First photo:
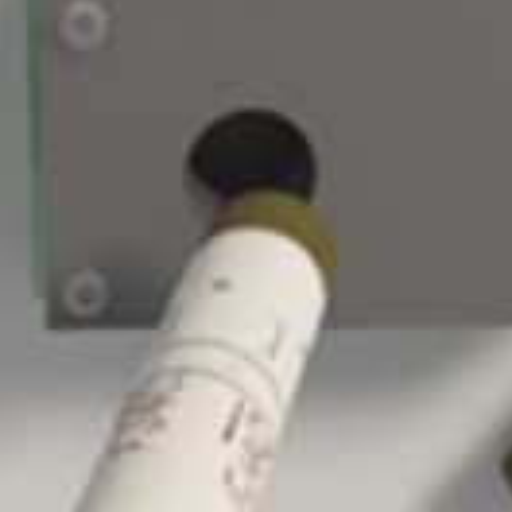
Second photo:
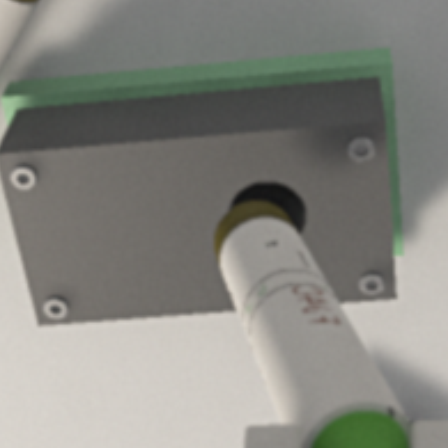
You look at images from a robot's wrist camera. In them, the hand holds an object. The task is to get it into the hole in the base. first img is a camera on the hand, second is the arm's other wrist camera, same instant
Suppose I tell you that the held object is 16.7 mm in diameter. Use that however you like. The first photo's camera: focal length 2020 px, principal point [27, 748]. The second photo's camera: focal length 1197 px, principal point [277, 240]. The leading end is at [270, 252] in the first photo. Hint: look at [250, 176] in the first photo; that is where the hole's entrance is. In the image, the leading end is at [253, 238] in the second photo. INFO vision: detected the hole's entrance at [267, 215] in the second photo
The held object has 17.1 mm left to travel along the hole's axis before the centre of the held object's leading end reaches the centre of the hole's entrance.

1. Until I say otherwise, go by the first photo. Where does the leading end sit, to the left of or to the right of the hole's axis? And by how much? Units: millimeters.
right, 1.1 mm
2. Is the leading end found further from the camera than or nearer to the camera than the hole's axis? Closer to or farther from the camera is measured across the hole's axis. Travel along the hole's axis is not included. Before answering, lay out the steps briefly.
The first photo: leading end at [270, 252], hole at [250, 176]
The second photo: leading end at [253, 238], hole at [267, 215]
Let g be the gap along the axis, d the offset away from the first photo's camera, and s the offset to the right in the first photo
s ≈ 1.1 mm
In the first photo it looks 9.3 mm out along the axis: 0.26 g + 0.97 d - 0.01 s = 9.3
In the second photo it looks 4.8 mm out along the axis: 0.5 g - 0.82 d + 0.28 s = 4.8
Solving: g = 17.2 mm, d = 5.0 mm
=> further
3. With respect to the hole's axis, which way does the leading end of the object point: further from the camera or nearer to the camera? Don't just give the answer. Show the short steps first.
Leading end at [270, 252]
50 mm back along its center line: [182, 466]
If it were straight, that would be at [293, 399]
The difference has a component of 54.7 px further from the camera
At about 9.11 px/mm, that's 54.7 / 9.11 = 6.0 mm
Its tail end leans asin(6.0 / 50) = 7° that way, so its leading end points nearer to the camera
=> nearer
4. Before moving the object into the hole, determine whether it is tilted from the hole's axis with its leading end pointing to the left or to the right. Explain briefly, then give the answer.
Leading end at [270, 252]
50 mm back along its center line: [182, 466]
If it were straight, that would be at [293, 399]
The difference has a component of 121.0 px to the left
At about 9.79 px/mm, that's 121.0 / 9.79 = 12.4 mm
Its tail end leans asin(12.4 / 50) = 14° that way, so its leading end points to the right
=> right
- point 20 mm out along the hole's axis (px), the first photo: [256, 220]
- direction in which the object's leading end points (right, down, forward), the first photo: [0.27, -0.63, 0.73]
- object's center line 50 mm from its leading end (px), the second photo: [303, 342]
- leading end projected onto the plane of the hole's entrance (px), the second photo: [256, 197]
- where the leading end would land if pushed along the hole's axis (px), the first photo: [264, 213]
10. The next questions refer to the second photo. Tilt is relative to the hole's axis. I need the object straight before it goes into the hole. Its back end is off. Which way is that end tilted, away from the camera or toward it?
Toward the camera.
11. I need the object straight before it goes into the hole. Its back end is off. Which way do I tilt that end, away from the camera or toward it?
Away from the camera.
